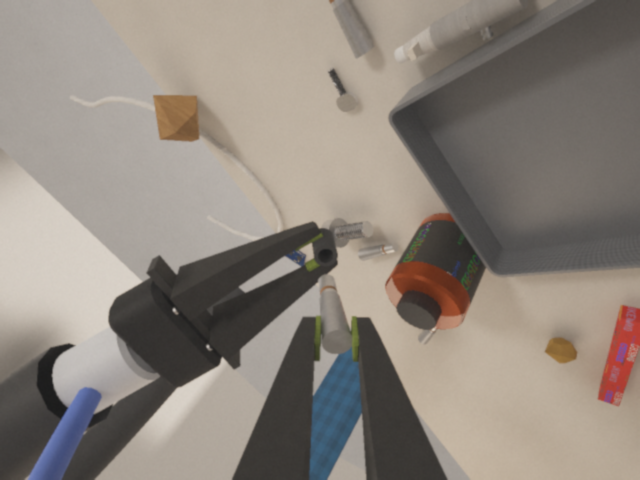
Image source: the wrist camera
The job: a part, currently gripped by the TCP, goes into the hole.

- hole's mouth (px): (325, 255)
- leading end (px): (326, 280)
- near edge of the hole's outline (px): (324, 248)
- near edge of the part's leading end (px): (325, 274)
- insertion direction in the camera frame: [-0.08, -0.46, 0.89]
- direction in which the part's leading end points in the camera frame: [-0.08, -0.46, 0.88]
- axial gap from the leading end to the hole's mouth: 25.5 mm
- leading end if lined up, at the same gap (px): (330, 278)
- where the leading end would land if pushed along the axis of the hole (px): (322, 257)
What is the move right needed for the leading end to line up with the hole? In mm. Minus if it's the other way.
+2.2
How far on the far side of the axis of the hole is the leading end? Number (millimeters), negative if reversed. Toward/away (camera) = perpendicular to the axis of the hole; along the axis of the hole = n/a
+0.8
